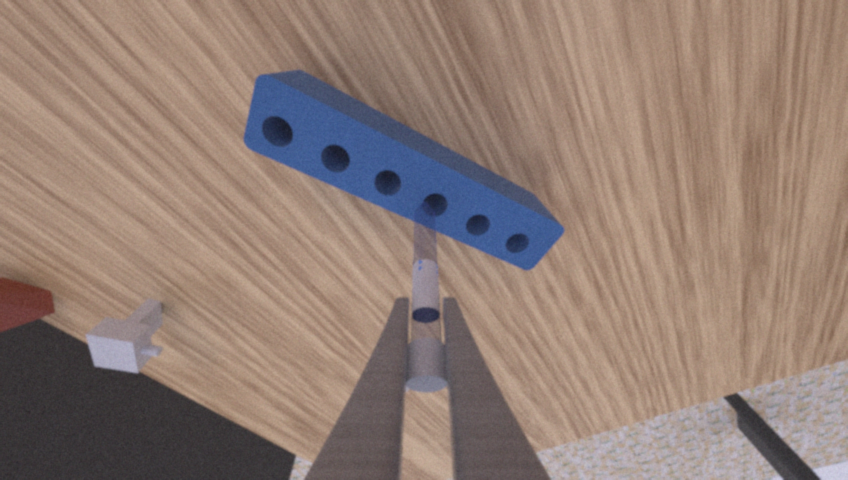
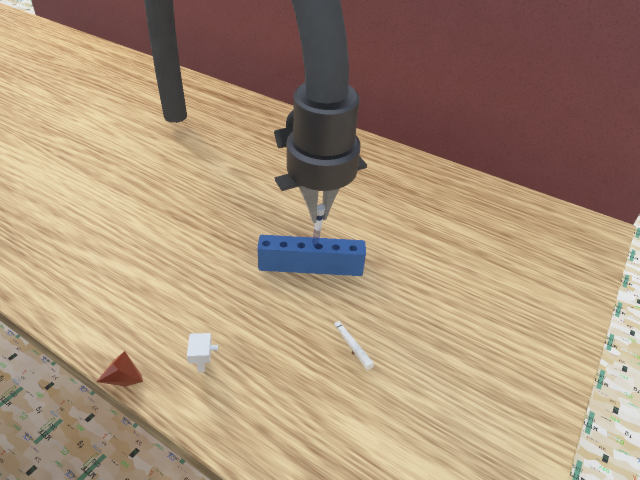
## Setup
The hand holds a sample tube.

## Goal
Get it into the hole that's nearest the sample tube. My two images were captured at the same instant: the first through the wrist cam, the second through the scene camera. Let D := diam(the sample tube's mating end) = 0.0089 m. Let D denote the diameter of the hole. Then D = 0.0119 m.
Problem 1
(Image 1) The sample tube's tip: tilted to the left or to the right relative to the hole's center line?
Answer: right

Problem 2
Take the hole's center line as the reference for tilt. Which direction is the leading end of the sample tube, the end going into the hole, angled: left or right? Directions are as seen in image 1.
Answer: right

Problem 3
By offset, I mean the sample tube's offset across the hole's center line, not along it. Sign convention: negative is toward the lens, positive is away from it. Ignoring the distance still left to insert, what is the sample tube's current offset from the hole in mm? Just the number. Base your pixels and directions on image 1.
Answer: -2

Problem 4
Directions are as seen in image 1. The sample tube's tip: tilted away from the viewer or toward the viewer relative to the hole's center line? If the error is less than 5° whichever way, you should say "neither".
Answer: toward

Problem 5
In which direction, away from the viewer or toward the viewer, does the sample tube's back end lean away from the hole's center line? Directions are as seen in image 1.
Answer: away

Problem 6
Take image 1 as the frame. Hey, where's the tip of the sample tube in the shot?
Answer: x=424, y=203

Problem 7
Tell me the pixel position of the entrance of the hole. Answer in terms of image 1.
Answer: x=435, y=205

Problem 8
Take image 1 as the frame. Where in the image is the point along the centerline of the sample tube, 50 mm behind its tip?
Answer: x=425, y=291

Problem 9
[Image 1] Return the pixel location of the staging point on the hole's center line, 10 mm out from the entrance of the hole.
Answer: x=436, y=215

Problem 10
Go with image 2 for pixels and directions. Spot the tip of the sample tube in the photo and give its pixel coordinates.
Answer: x=314, y=246

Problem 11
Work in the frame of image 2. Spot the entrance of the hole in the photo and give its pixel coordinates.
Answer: x=318, y=246

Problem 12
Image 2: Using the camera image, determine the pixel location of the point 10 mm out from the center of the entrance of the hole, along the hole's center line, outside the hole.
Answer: x=318, y=240

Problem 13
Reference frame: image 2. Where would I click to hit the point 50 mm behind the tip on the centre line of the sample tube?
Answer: x=318, y=222

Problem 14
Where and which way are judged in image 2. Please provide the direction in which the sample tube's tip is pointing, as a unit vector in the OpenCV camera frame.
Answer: [-0.10, 0.62, 0.78]

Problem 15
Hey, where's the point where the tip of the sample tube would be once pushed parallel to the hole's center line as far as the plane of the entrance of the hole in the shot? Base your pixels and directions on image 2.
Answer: x=314, y=246

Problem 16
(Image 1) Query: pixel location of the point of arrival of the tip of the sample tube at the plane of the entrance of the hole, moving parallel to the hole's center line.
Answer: x=424, y=203
